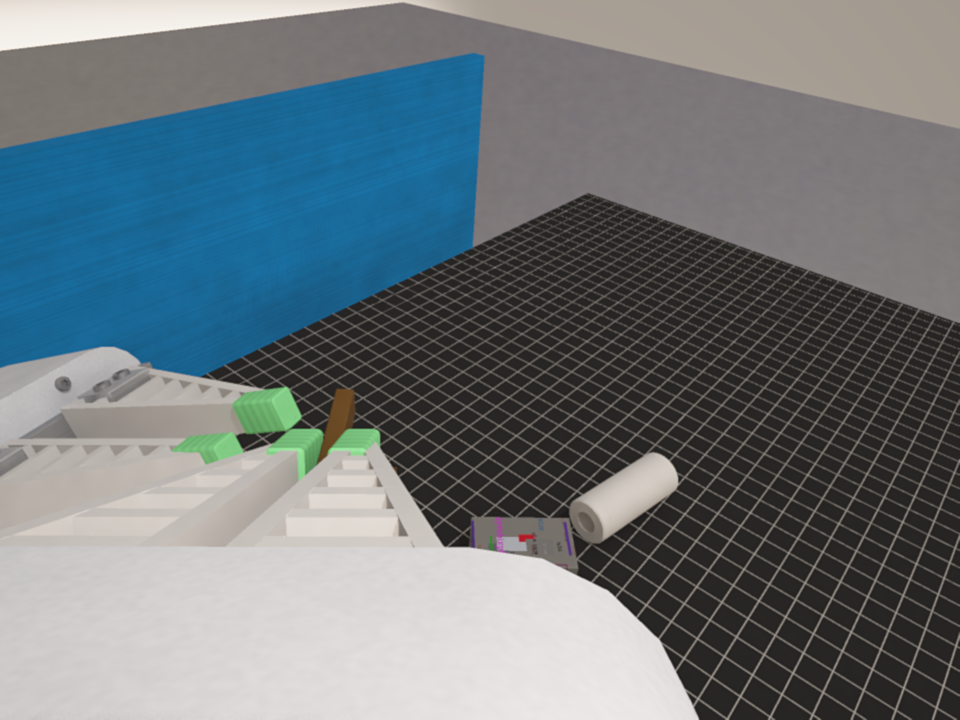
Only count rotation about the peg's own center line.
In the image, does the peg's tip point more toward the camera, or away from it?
away
